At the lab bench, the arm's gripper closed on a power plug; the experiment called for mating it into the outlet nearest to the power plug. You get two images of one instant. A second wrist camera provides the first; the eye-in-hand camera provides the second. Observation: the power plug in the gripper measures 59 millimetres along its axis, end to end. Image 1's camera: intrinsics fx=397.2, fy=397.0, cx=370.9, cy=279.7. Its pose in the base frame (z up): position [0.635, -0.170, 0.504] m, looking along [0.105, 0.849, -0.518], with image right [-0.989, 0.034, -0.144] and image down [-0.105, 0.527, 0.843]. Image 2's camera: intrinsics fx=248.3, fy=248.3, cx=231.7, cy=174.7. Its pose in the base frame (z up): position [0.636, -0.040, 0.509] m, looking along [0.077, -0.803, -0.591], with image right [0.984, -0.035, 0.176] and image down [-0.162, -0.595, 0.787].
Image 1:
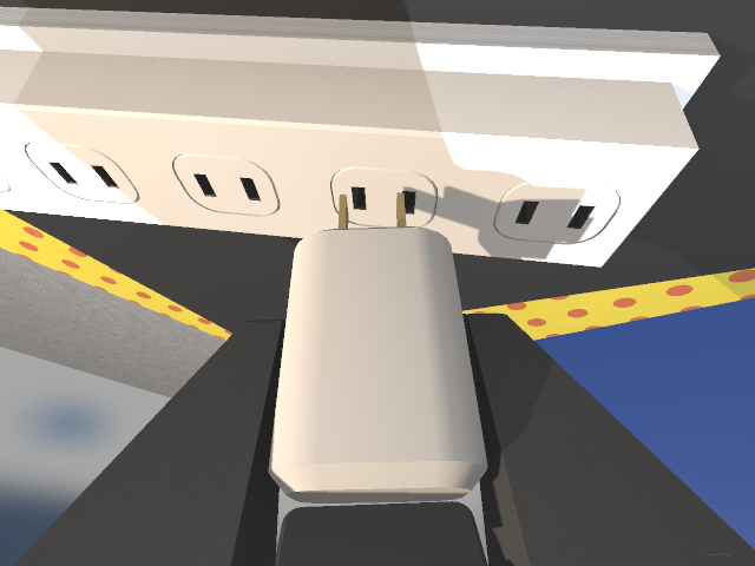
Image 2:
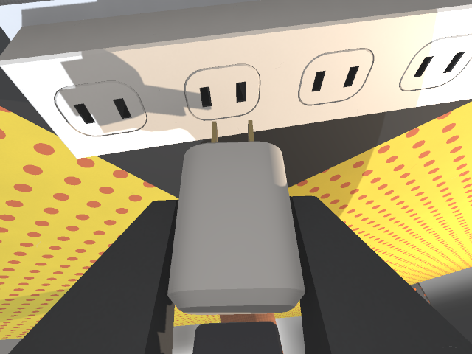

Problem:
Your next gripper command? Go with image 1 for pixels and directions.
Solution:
Swing the power plug's rear end 9° to the left and 4° further from the camera, pivoting on its leading end. Move the power plug 3 mm to the right and 8 mm further from the camera. Then guide it straight in.
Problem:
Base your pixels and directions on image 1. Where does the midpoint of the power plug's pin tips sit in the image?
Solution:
(371, 202)
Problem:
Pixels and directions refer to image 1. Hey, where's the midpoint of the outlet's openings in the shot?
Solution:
(383, 200)
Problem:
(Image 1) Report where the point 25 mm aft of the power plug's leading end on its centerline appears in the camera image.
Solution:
(374, 295)
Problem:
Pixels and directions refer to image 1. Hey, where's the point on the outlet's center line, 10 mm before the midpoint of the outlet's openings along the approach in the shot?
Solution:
(378, 231)
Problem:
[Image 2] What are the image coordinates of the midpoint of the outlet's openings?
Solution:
(223, 94)
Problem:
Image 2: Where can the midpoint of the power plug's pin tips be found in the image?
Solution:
(232, 126)
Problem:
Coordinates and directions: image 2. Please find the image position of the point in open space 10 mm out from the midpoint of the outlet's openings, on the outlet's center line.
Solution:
(228, 112)
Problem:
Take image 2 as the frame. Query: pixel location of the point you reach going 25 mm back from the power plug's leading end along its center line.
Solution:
(233, 184)
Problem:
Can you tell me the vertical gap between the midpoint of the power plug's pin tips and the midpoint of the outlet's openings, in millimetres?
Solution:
8
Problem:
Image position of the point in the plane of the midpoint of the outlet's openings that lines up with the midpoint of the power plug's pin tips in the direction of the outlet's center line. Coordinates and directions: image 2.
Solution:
(228, 112)
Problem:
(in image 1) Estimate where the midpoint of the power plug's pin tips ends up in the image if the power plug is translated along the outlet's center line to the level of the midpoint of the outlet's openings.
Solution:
(376, 177)
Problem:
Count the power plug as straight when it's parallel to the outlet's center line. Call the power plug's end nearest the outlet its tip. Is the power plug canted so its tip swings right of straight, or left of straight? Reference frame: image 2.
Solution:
Right
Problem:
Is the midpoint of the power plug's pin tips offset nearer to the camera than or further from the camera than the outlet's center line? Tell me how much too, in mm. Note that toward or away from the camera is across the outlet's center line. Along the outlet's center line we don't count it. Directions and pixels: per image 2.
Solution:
8 mm further
